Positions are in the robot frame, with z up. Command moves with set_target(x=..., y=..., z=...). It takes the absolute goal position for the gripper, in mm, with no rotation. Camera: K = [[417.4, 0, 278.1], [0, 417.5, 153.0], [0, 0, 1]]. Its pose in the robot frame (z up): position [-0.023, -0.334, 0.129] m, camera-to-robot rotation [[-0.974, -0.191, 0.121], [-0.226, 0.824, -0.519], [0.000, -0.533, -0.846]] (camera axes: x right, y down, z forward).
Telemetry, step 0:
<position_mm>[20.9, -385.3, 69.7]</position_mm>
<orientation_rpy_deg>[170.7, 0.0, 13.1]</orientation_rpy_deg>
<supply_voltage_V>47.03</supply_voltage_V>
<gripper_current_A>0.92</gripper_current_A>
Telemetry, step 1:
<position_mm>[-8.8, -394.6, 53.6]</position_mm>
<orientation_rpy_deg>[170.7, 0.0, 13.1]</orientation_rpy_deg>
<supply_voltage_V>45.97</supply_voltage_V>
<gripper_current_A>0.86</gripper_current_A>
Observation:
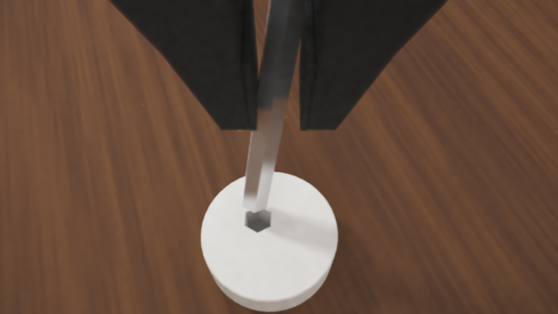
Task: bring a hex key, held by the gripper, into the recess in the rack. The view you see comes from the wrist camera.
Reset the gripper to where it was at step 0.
set_target(x=20.9, y=-385.3, z=69.7)
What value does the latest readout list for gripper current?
0.86 A
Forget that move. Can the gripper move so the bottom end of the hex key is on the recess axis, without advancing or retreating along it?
set_target(x=-10.4, y=-392.1, z=53.6)
